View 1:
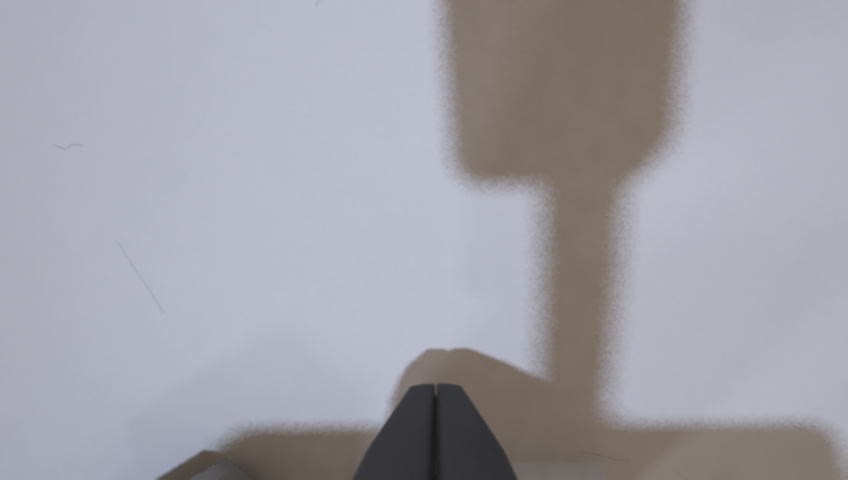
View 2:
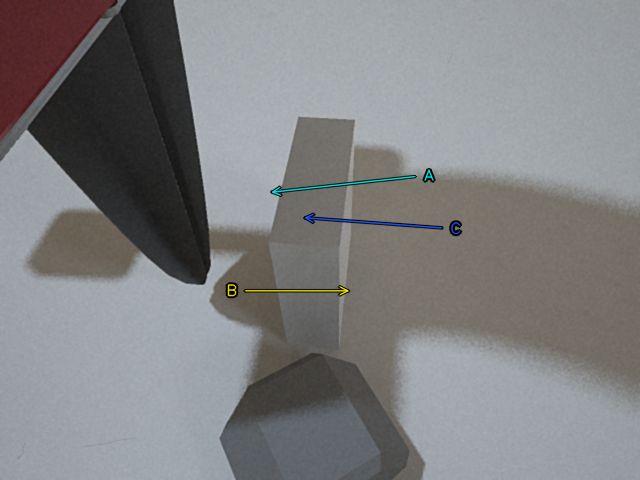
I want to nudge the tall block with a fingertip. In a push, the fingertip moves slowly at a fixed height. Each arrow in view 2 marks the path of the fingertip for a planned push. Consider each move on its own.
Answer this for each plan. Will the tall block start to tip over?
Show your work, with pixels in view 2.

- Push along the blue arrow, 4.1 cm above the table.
Center of mass: (319, 238)
Path: (441, 227) to (305, 217)
The push is 4.1 cm up, and the edge of the base is 1.0 cm past the center of mass.
Tipping takes table friction over about 0.2, and most tables have more.
Answer: Yes

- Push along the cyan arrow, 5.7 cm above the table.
Center of mass: (319, 238)
Path: (415, 176) to (272, 192)
The push is 5.7 cm up, and the edge of the base is 1.0 cm past the center of mass.
Tipping takes table friction over about 0.2, and most tables have more.
Answer: Yes
